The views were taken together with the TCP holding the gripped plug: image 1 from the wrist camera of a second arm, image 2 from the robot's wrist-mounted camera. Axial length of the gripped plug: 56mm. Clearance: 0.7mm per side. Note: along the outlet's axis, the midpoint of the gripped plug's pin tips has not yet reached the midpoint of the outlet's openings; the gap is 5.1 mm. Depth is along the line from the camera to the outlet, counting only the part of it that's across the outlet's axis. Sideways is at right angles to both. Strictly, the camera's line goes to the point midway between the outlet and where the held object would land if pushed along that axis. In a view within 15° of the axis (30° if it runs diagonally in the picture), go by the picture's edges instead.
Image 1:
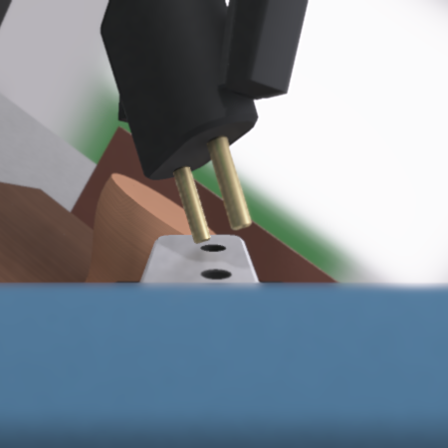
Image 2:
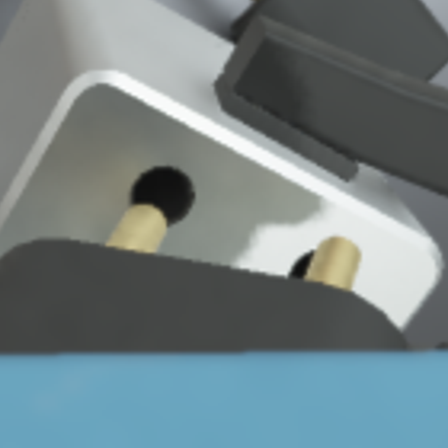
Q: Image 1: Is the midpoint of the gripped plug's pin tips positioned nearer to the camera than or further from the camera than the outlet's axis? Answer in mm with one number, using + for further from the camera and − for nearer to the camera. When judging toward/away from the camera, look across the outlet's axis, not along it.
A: 2.2
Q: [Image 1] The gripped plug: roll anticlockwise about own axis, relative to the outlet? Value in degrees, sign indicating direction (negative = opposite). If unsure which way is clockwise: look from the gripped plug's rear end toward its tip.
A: 28.8
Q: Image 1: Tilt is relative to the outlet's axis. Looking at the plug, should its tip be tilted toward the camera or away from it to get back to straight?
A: away
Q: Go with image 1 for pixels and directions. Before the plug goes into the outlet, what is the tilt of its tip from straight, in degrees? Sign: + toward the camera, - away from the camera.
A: +16.6°
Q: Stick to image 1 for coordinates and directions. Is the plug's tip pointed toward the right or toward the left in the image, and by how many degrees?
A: Toward the right, 17.6°
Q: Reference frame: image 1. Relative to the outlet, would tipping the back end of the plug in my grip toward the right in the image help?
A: Yes
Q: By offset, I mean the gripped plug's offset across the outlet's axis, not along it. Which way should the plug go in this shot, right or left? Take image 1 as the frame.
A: It should go left.
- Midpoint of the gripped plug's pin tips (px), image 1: [220, 235]
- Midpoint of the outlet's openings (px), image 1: [214, 259]
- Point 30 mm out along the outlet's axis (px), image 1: [216, 118]
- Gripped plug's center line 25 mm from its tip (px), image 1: [189, 128]
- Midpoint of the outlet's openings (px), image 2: [242, 237]
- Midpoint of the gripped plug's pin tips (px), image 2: [240, 237]
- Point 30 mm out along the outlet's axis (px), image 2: [310, 385]
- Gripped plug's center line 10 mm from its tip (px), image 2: [215, 289]
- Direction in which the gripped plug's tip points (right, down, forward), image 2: [0.33, -0.54, 0.77]
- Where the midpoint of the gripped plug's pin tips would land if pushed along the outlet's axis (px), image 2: [231, 217]
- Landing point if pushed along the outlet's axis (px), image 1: [220, 256]
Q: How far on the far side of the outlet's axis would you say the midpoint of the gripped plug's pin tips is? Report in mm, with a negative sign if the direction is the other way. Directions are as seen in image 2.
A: -2.6
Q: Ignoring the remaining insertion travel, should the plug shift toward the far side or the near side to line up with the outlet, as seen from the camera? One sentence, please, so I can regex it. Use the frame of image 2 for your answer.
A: It should shift toward the far side.
